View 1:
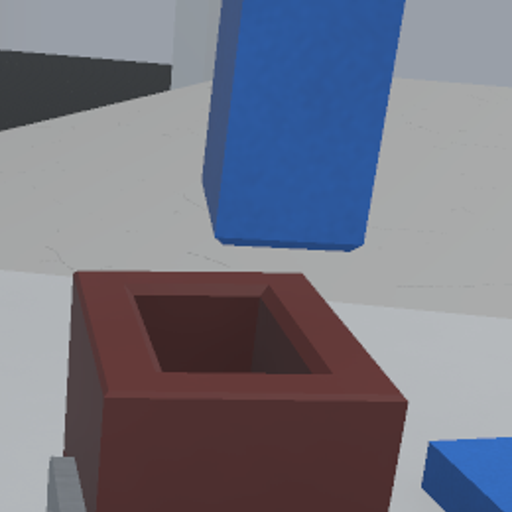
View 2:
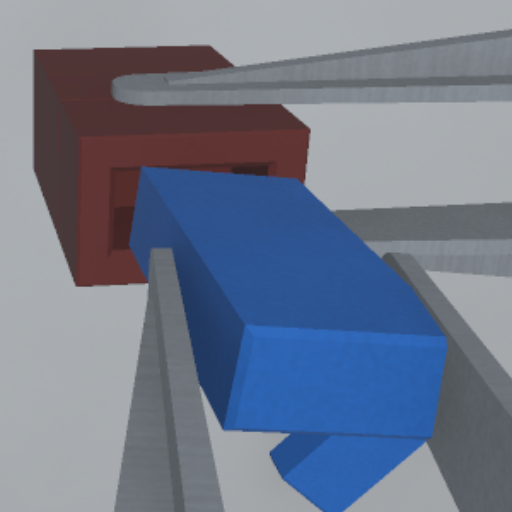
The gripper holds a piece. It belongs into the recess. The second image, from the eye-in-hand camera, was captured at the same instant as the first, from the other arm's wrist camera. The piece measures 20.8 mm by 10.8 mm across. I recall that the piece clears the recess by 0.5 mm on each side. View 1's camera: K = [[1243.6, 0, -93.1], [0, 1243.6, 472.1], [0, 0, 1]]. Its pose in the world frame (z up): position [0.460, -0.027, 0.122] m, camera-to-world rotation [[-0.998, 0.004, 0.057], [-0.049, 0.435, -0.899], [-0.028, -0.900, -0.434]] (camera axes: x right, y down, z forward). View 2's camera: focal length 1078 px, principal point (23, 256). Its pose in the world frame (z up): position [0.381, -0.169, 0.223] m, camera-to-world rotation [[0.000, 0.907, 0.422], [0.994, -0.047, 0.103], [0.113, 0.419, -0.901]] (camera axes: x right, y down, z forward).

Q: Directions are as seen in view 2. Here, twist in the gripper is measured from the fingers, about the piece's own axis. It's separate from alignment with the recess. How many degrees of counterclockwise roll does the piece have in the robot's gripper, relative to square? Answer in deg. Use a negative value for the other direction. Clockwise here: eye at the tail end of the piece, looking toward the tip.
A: -6

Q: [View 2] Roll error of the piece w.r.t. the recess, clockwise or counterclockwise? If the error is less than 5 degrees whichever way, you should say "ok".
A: clockwise

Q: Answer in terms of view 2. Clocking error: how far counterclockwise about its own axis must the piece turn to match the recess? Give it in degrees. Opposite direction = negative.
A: 7

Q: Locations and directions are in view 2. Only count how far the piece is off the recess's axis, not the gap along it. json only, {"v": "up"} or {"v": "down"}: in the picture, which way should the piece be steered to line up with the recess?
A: {"v": "down"}

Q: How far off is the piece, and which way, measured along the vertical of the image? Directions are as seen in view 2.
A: 4 mm toward the top

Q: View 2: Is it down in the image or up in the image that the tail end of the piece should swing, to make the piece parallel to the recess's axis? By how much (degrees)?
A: down, 1 degree
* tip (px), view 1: (273, 218)
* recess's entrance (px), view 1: (217, 324)
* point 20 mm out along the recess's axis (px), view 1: (243, 82)
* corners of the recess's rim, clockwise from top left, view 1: (133, 285), (261, 287), (318, 370), (165, 368)
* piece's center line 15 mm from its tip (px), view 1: (300, 26)
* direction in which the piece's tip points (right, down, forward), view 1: [-0.01, 0.91, 0.42]
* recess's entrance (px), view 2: (191, 210)
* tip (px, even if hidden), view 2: (211, 210)
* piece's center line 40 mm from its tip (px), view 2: (317, 351)
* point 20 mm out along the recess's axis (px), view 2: (232, 268)
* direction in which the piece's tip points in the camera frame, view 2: [-0.10, -0.38, 0.92]
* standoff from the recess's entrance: 9 mm
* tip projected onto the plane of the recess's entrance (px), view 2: (193, 186)
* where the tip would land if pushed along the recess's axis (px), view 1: (260, 324)
